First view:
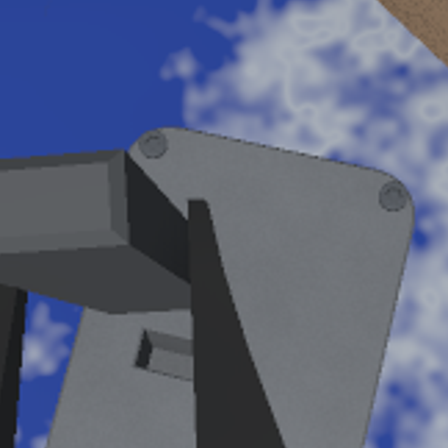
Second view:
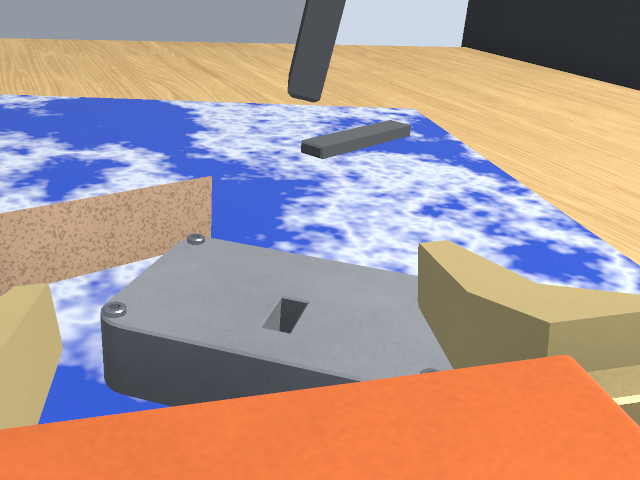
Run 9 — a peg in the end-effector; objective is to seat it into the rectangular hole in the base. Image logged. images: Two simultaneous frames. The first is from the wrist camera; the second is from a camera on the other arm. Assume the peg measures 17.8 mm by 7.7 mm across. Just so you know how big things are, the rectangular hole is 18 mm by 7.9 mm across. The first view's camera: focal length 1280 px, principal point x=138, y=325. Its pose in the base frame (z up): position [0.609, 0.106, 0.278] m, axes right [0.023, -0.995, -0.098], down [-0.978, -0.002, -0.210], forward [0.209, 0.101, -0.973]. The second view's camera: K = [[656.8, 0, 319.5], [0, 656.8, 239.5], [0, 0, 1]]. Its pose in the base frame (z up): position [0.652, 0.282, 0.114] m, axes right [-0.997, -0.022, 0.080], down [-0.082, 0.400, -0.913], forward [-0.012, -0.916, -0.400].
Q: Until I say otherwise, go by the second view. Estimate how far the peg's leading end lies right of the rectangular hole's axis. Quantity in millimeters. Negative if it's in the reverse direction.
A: 0.5

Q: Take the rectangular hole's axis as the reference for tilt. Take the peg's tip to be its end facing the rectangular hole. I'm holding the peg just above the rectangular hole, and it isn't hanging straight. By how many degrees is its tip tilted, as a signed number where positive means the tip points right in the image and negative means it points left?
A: -10°

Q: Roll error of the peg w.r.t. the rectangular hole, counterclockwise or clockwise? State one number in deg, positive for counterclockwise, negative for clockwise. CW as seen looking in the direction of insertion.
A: 17

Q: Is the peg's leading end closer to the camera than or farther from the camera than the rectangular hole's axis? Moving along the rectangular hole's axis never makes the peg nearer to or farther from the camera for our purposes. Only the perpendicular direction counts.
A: Farther

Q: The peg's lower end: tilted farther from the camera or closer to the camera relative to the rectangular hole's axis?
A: Farther
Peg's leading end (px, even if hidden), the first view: x=167, y=286
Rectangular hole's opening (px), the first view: x=181, y=356
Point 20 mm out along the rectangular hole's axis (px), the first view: x=175, y=336
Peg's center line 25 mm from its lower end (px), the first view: x=144, y=274
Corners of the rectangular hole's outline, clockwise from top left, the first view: x=144, y=328, x=229, y=348, x=220, y=386, x=134, y=365
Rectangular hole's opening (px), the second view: x=285, y=313
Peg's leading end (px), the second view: x=302, y=91
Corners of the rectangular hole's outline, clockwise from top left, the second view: x=281, y=296, x=307, y=301, x=289, y=332, x=261, y=326
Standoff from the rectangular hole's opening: 61.2 mm
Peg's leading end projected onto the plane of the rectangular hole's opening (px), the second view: x=287, y=310
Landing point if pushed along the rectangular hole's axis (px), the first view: x=189, y=358

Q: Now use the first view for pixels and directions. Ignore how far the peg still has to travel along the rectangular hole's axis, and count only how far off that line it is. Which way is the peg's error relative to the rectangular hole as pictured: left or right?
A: Right

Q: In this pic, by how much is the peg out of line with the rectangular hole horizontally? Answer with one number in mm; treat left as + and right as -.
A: -1.6 mm

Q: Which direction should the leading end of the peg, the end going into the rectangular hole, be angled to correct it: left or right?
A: left
